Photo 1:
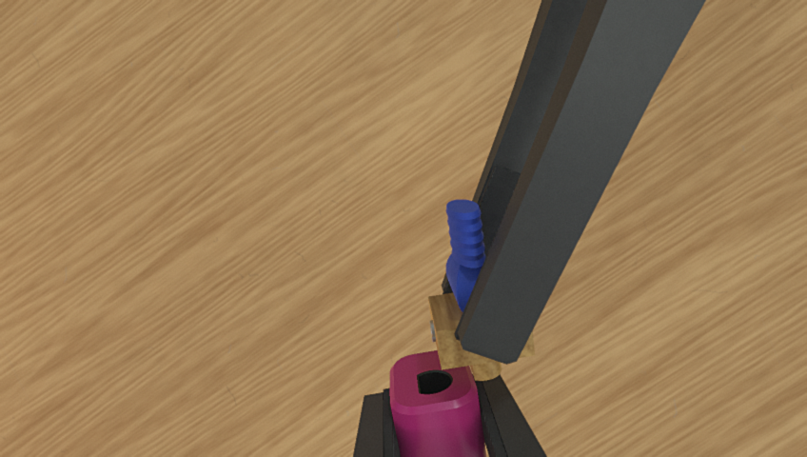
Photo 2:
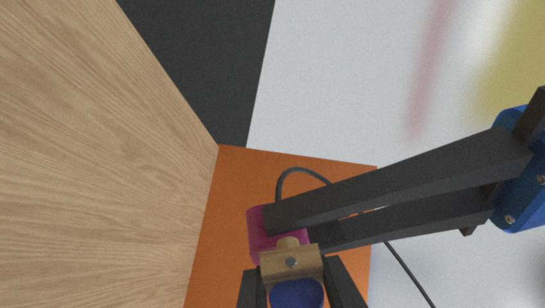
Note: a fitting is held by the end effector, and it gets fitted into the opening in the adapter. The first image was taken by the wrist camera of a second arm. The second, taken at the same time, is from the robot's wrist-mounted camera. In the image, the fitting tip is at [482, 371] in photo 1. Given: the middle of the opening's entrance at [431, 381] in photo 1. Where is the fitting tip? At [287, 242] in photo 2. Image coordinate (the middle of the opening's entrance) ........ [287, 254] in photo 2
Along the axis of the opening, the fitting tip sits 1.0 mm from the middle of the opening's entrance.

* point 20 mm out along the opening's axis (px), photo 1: [419, 310]
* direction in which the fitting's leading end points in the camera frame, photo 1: [0.15, 0.97, 0.20]
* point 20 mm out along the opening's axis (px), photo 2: [295, 297]
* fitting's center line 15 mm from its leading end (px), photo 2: [292, 275]
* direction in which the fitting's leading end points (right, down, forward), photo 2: [-0.12, -0.71, 0.70]
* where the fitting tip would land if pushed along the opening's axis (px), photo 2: [287, 240]
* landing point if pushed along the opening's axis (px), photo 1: [483, 374]
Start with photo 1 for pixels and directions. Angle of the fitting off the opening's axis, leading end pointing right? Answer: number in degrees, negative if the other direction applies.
-1
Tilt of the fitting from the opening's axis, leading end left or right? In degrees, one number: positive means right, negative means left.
-1
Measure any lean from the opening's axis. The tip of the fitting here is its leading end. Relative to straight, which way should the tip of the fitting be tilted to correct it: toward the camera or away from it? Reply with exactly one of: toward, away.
away
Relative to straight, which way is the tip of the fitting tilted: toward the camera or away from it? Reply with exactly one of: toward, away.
toward
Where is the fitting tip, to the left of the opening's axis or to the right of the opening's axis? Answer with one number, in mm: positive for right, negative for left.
13.6
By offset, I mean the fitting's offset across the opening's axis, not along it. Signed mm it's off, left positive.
-13.6 mm
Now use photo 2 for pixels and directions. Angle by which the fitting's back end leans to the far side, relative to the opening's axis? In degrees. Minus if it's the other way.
-1
